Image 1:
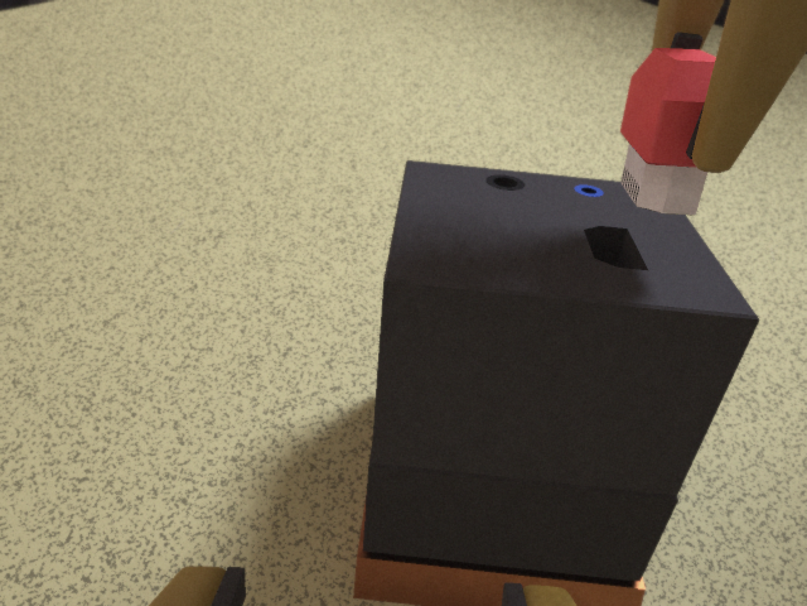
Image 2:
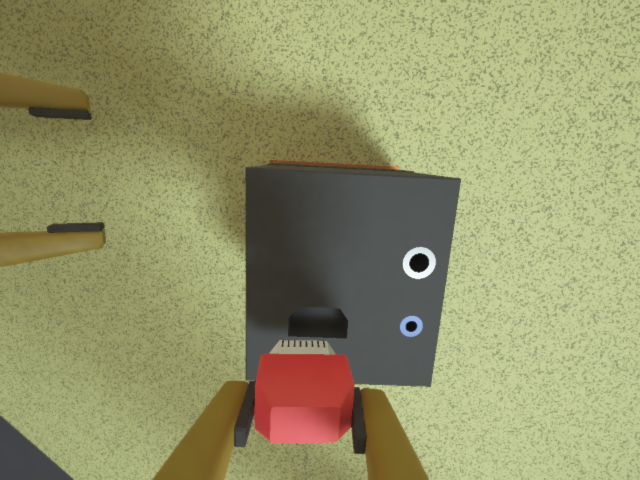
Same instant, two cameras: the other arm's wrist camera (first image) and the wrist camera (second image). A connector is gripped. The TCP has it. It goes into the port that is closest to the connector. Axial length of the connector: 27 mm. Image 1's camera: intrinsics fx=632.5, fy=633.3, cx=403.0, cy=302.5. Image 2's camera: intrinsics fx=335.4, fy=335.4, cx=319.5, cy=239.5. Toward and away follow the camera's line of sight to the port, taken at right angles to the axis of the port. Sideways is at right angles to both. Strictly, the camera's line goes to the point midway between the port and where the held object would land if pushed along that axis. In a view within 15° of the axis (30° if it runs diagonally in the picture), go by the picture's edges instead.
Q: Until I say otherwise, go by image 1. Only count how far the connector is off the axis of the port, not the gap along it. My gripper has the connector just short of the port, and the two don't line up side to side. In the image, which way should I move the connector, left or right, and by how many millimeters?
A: Left, 5.0 mm
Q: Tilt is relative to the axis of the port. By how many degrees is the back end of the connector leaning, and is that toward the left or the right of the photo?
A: 3°, toward the left.
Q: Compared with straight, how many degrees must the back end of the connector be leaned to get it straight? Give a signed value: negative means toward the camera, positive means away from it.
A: -2°
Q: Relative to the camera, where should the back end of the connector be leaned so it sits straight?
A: Toward the camera
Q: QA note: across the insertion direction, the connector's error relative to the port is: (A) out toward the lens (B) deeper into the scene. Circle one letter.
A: A
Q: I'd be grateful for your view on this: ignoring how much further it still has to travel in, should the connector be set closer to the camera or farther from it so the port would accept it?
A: farther
